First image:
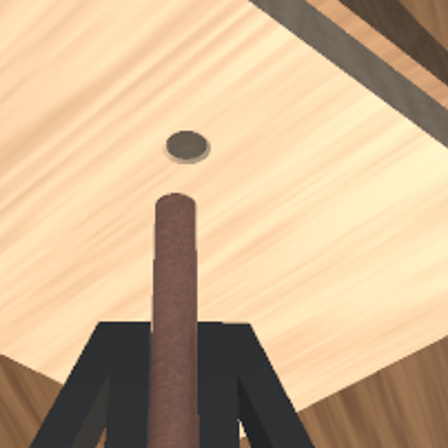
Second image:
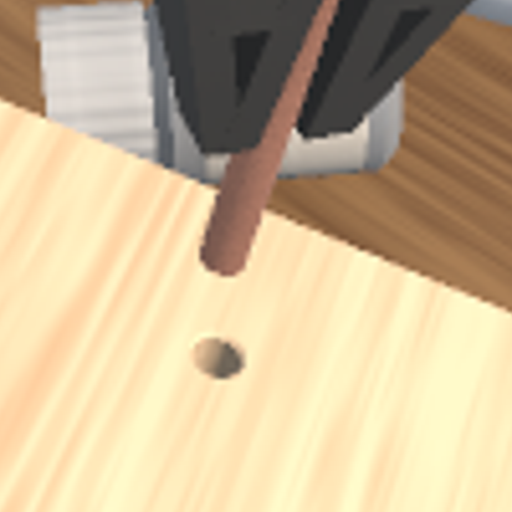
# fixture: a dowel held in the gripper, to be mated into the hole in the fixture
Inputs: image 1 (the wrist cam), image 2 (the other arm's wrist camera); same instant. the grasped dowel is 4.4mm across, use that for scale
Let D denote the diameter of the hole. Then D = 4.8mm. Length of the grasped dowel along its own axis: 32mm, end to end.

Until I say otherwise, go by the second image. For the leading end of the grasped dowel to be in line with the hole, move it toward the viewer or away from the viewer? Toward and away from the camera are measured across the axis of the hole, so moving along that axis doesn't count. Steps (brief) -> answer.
The second image: leading end at (222, 257), hole at (217, 354)
The first image: leading end at (175, 206), hole at (186, 147)
Let g be the gap along the axis, d the offset away from the second image's camera, and s the offset to the right in the second image
s ≈ -2.6 mm
In the second image it looks 8.3 mm out along the axis: 0.65 g + 0.76 d + 0.01 s = 8.3
In the first image it looks 6.3 mm out along the axis: 0.72 g - 0.53 d + 0.44 s = 6.3
Solving: g = 11.3 mm, d = 1.3 mm
Final answer: Toward
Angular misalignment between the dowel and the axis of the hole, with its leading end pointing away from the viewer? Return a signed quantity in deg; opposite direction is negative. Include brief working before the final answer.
Leading end at (222, 257)
10 mm back along its center line: (248, 178)
If it were straight, that would be at (249, 179)
The difference has a component of 0.7 px away from the viewer
At about 8.26 px/mm, that's 0.7 / 8.26 = 0.1 mm
Its tail end leans asin(0.1 / 10) = 1° that way, so its leading end points toward the viewer
Final answer: -1
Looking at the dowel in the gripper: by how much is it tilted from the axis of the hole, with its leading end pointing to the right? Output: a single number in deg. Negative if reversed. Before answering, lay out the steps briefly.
Leading end at (222, 257)
10 mm back along its center line: (248, 178)
If it were straight, that would be at (249, 179)
The difference has a component of 0.9 px to the left
At about 11.7 px/mm, that's 0.9 / 11.7 = 0.1 mm
Its tail end leans asin(0.1 / 10) = 1° that way, so its leading end points to the right
Final answer: 1
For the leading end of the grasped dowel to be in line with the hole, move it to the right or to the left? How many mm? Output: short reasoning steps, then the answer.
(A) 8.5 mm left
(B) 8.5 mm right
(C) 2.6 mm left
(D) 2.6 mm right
Leading end at (222, 257), hole at (217, 354)
Gap along the axis ≈ 11.2 mm
Pushed straight in, it lands at (195, 335)
Its miss has a component of 26.9 px to the left
Scale that way ≈ 10.44 px/mm
Offset = 26.9 / 10.44 = 2.6 mm
Final answer: D
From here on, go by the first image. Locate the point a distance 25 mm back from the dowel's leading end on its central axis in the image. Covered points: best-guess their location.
(173, 419)
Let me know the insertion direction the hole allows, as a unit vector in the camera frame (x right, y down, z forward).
[0.04, -0.68, 0.74]
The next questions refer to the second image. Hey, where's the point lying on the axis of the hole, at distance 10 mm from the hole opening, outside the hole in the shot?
(242, 286)
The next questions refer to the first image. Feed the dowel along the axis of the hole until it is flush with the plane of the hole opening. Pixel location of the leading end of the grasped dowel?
(176, 131)
